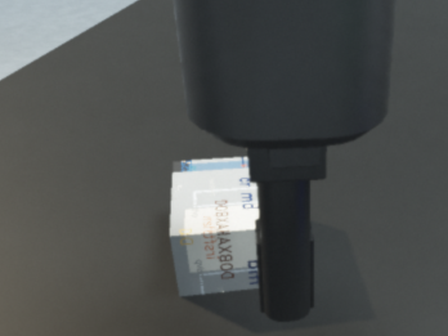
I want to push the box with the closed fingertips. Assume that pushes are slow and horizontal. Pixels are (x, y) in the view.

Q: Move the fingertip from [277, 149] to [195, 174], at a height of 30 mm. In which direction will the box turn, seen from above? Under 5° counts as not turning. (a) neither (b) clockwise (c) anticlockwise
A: c
